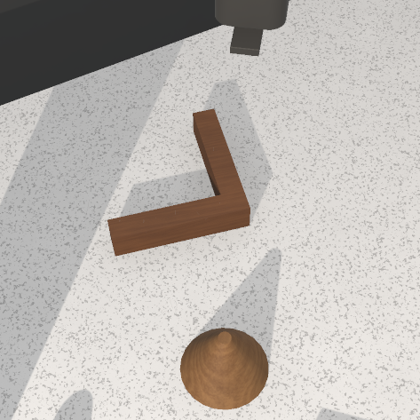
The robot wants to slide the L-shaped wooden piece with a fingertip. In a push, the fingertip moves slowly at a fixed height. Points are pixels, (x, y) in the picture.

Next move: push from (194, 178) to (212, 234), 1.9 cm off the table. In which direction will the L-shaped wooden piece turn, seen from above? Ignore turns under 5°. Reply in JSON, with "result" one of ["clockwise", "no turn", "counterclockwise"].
{"result": "no turn"}

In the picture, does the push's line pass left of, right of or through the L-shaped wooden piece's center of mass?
Through it

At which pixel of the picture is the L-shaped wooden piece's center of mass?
(197, 193)

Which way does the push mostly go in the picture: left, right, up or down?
down
